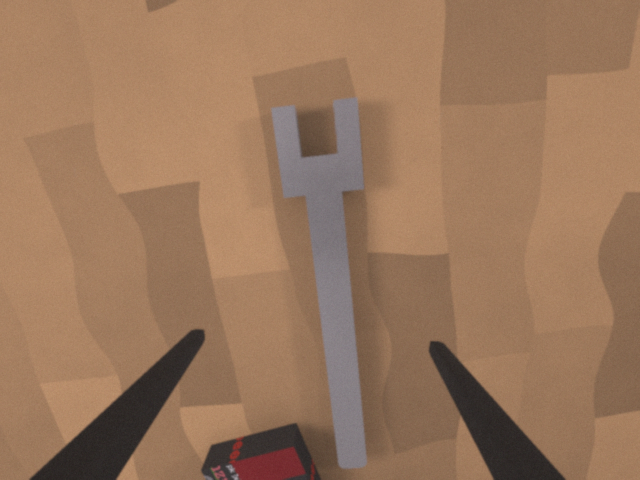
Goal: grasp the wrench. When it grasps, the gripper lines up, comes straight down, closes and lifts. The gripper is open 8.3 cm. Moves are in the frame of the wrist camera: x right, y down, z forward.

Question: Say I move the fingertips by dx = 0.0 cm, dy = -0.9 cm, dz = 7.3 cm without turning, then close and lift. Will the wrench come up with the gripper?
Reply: Yes.

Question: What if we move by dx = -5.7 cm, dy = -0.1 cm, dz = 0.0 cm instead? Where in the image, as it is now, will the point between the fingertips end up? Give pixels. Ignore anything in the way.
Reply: [162, 338]

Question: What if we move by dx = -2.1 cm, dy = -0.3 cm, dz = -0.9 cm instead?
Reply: [254, 341]
